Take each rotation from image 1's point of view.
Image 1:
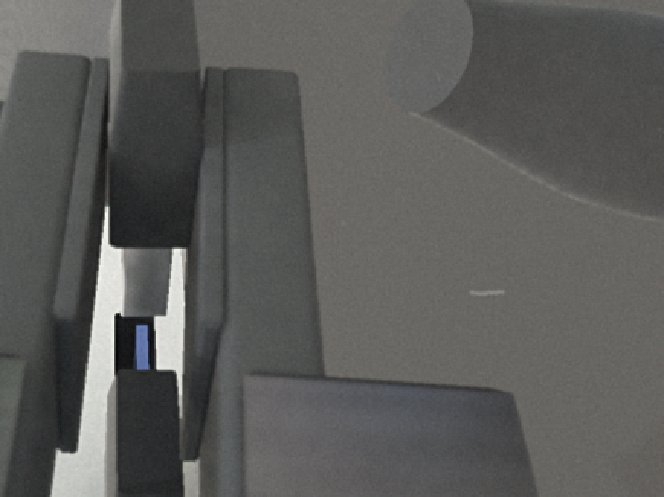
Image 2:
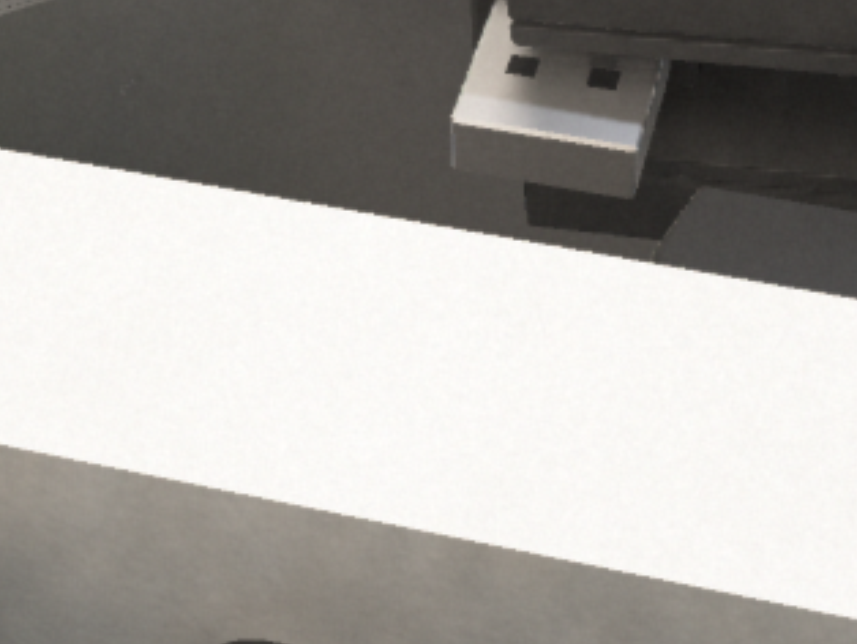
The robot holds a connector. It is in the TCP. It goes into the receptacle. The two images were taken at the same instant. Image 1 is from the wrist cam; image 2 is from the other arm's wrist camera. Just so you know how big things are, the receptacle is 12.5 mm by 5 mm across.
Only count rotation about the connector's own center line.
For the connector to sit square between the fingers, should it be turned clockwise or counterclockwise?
Clockwise
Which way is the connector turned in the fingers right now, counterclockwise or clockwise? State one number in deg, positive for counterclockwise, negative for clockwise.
5
